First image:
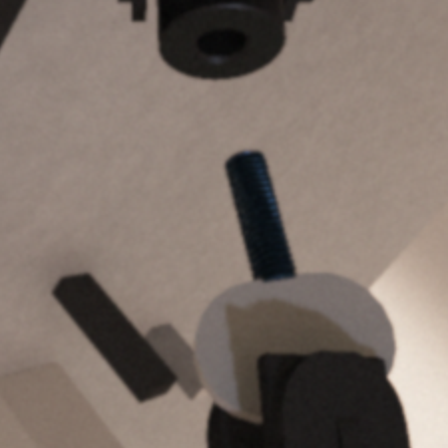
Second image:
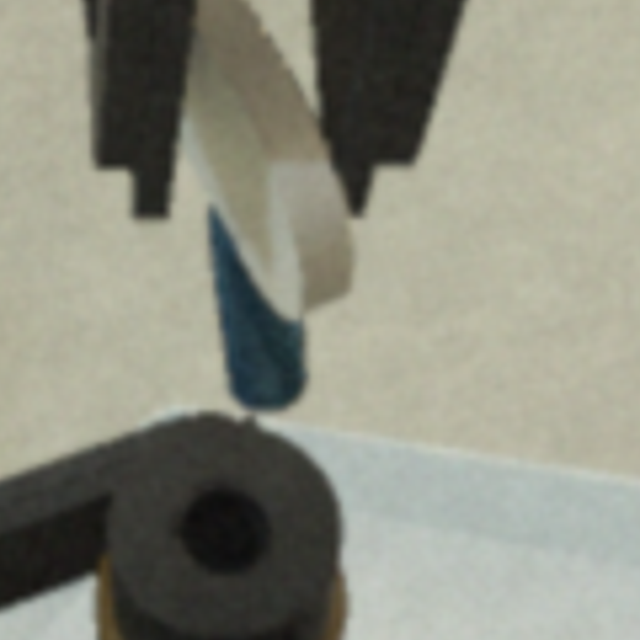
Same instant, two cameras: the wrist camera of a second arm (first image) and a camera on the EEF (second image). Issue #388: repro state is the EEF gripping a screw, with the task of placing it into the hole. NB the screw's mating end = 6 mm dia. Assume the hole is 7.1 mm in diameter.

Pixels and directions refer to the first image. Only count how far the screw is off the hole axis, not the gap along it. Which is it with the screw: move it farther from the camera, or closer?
Move it closer to the camera, 4.5 mm.

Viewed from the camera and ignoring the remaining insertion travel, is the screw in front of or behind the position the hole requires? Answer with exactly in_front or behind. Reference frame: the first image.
behind

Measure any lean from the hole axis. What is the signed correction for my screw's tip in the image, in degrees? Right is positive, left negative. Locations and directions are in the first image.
9°

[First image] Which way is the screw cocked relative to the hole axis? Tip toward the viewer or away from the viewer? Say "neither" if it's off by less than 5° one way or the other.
neither

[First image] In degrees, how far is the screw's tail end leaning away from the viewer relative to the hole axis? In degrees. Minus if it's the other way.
-1

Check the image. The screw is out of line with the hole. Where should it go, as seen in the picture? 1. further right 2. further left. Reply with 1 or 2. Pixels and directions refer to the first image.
2

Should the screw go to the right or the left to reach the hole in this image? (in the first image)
The left

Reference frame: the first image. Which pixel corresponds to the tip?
[244, 160]

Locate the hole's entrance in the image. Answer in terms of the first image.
[221, 46]

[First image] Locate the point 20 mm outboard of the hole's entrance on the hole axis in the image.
[230, 169]

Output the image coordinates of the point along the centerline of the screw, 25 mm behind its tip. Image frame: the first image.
[288, 328]

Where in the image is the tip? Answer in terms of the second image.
[267, 381]

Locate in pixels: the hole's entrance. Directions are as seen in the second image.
[225, 526]

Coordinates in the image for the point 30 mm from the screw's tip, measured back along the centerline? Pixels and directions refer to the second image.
[239, 100]

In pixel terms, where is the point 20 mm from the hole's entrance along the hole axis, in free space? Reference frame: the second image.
[231, 411]

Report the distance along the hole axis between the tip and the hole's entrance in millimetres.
16.3 mm

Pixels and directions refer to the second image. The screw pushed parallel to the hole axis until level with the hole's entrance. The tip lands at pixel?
[259, 477]

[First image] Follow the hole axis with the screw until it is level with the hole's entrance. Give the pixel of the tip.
[237, 62]
